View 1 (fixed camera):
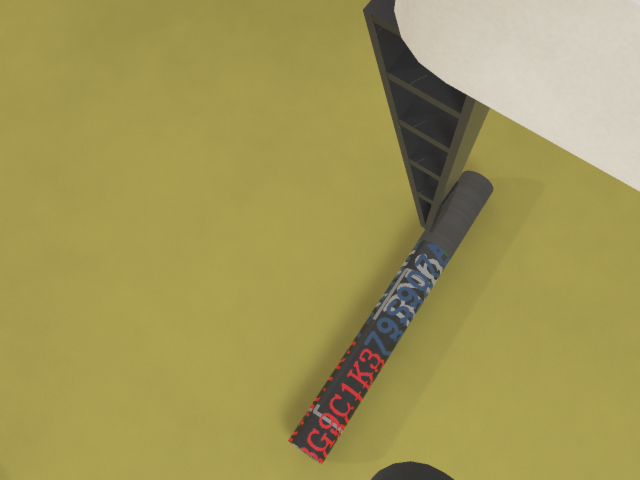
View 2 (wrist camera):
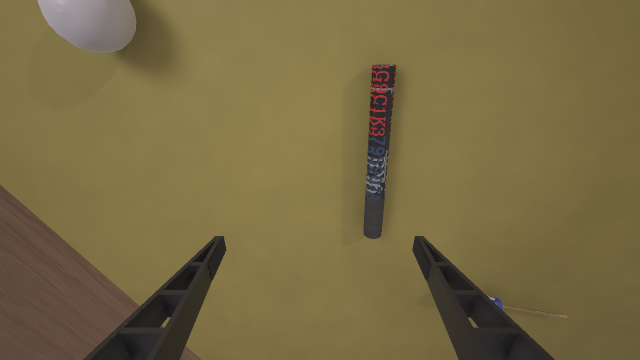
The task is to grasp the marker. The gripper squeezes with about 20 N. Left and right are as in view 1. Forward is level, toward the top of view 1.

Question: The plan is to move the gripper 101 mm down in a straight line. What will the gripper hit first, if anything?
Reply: The marker
